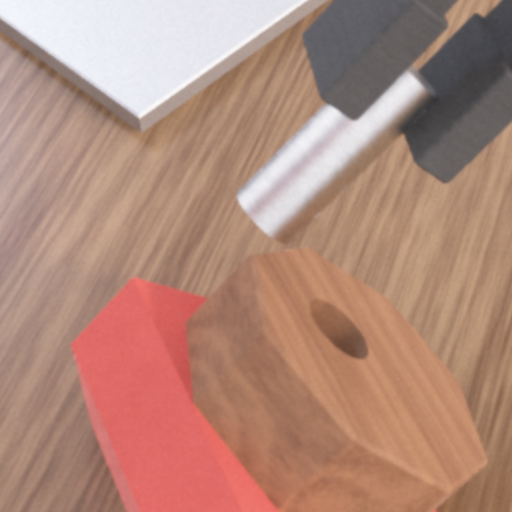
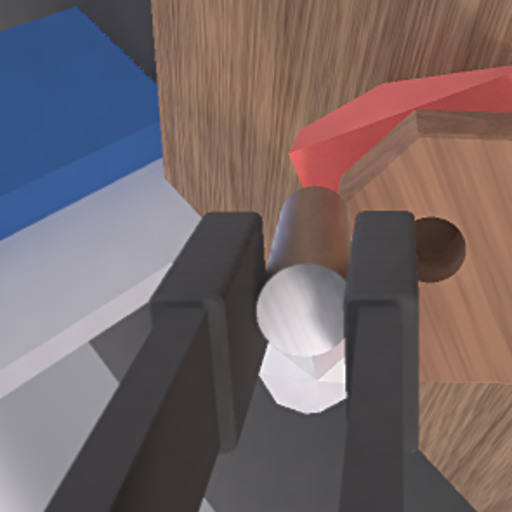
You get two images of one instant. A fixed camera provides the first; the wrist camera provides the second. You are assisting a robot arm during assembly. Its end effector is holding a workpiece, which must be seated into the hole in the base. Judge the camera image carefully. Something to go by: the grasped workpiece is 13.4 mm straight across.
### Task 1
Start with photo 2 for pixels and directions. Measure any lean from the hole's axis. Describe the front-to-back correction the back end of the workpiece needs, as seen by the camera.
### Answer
Leaning away from the camera

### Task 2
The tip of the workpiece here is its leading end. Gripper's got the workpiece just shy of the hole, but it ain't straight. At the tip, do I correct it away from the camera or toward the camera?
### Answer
Toward

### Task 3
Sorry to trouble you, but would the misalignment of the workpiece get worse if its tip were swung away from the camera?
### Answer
Yes

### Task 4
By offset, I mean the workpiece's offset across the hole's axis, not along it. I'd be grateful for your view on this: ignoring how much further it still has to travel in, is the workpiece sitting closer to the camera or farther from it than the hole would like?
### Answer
closer

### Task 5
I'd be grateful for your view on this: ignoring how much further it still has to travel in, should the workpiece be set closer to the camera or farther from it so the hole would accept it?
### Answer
farther

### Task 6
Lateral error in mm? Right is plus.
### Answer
-23.4 mm

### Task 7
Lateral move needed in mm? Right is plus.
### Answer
23.4 mm

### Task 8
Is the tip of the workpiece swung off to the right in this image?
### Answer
No.

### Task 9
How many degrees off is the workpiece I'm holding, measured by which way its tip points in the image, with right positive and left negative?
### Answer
-5°
